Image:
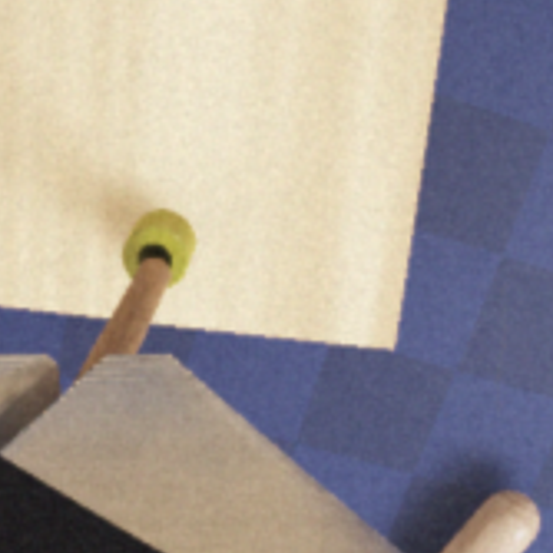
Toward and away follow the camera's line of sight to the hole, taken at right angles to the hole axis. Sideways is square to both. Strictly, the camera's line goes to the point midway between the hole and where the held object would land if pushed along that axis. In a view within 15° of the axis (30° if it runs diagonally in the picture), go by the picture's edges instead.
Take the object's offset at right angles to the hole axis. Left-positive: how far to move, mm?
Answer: 0.7 mm

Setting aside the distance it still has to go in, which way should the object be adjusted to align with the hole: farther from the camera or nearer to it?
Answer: Nearer

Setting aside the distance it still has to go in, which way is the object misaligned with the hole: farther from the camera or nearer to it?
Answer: Farther

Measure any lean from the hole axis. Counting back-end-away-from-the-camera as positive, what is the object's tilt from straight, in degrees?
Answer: -2 degrees
